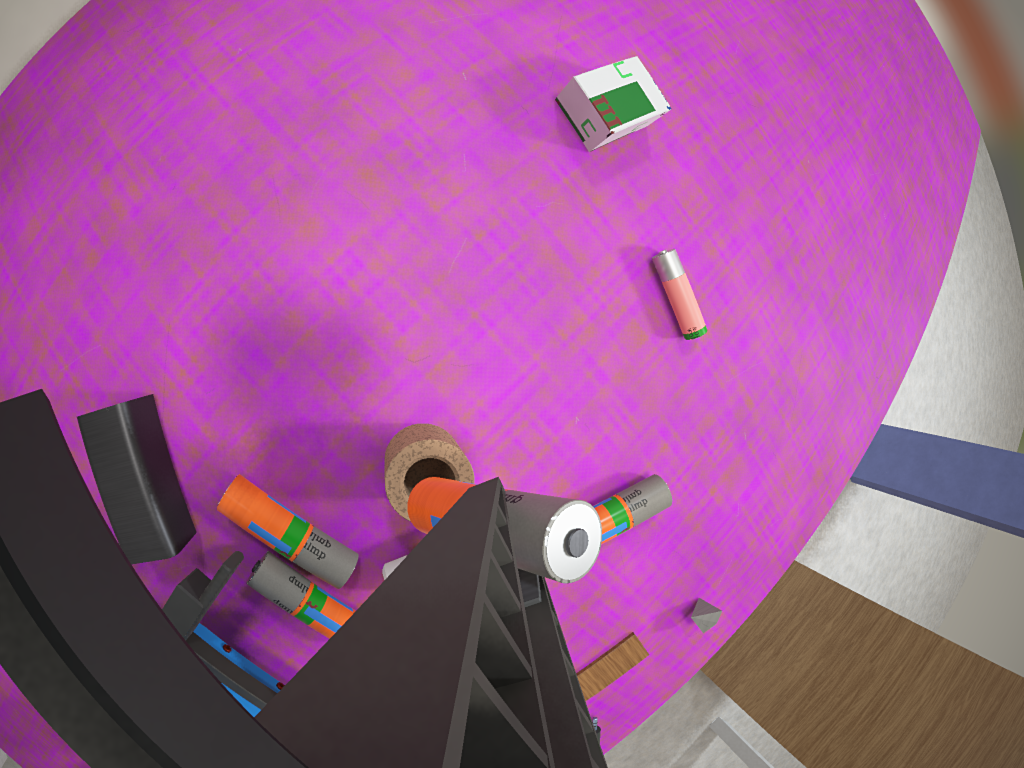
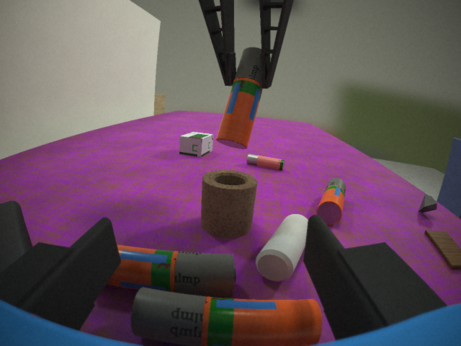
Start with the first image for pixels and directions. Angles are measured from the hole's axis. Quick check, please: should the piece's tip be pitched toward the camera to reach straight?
Yes
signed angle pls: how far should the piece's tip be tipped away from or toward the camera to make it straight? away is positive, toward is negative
-3.8°
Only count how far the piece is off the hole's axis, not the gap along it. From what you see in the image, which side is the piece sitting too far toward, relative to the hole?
The left
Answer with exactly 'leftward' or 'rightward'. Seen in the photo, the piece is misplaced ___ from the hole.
leftward
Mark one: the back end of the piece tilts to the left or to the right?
right
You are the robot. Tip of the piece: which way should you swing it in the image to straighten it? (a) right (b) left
a
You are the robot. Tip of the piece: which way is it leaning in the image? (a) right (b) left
b
